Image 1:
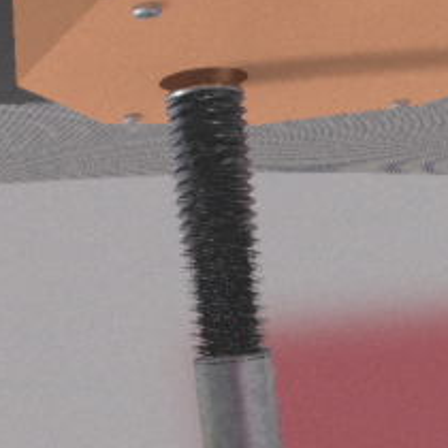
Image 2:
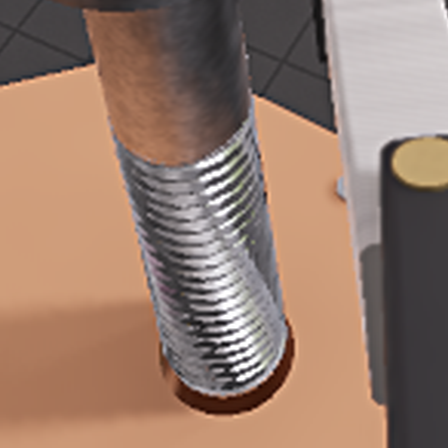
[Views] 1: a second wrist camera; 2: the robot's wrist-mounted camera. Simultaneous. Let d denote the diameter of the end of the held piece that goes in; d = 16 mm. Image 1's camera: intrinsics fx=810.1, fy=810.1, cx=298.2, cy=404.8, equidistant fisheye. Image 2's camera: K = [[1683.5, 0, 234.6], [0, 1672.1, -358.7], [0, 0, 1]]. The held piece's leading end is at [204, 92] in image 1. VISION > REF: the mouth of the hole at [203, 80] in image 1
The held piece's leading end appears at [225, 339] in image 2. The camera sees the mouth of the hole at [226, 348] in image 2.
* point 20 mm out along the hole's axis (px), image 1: [213, 179]
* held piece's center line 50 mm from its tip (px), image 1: [231, 348]
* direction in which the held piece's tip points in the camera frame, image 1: [-0.11, -0.98, -0.14]
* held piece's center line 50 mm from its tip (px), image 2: [181, 111]
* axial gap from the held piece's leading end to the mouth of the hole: 0.26 cm
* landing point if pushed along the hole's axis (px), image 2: [227, 349]
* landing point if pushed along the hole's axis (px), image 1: [203, 80]

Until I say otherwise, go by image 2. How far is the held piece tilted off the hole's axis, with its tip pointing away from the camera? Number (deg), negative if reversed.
0
